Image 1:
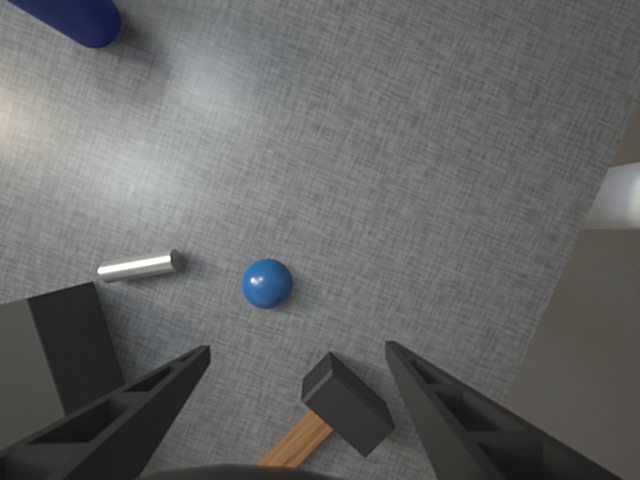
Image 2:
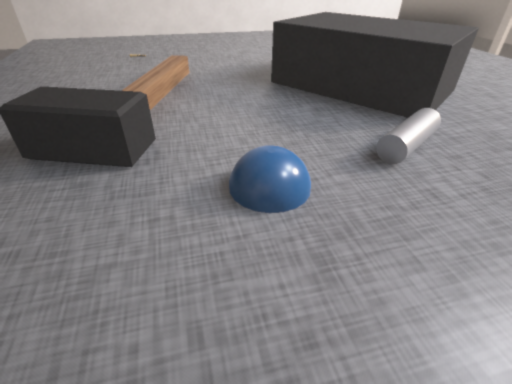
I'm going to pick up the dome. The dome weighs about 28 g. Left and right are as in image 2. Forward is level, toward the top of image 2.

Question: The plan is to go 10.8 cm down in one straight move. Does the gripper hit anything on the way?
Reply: No
